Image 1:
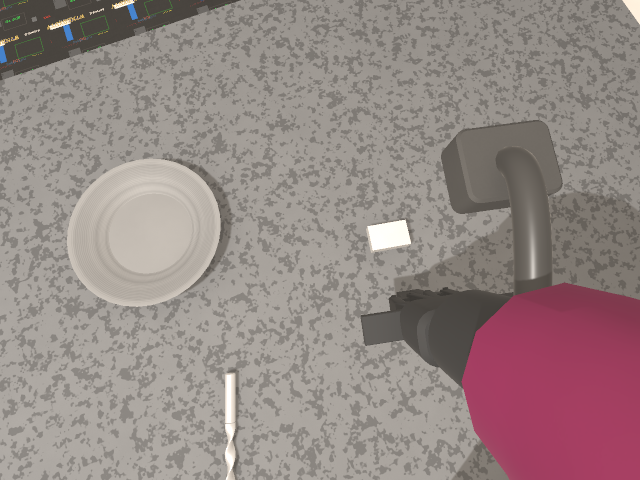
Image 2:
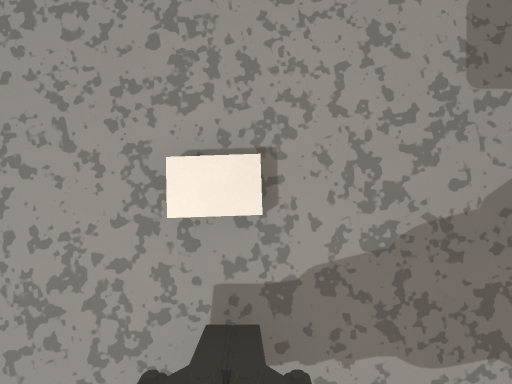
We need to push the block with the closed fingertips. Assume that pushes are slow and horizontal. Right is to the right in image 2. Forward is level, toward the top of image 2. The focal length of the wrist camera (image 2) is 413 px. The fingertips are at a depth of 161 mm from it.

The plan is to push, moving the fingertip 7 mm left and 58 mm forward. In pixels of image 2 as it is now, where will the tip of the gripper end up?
[216, 202]

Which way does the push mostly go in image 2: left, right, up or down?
up

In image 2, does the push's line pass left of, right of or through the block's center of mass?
Through it

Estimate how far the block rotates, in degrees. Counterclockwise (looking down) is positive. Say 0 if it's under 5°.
0
